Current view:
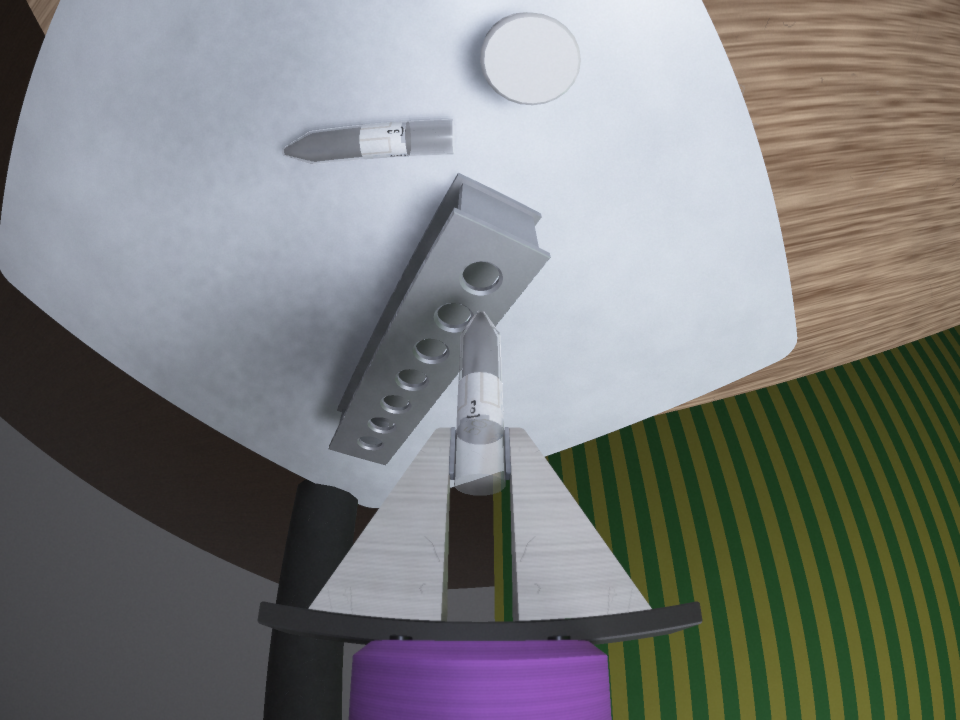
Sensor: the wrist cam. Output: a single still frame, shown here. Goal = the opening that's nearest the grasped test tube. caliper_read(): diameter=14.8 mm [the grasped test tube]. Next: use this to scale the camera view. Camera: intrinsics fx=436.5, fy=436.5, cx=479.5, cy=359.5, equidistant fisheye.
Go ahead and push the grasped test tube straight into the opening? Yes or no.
No. Move the grasped test tube 6 mm to the near side. Then slide it straight in.
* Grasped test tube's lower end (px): (480,313)
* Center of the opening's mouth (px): (480,278)
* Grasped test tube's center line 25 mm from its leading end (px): (480,361)
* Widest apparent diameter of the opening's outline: 37 px
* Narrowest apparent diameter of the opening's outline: 29 px
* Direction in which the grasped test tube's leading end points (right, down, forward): [0.00, -0.74, 0.67]
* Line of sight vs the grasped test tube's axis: 42°
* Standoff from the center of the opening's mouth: 15 mm
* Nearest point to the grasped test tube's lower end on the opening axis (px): (481,303)
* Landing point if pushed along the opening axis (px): (480,289)
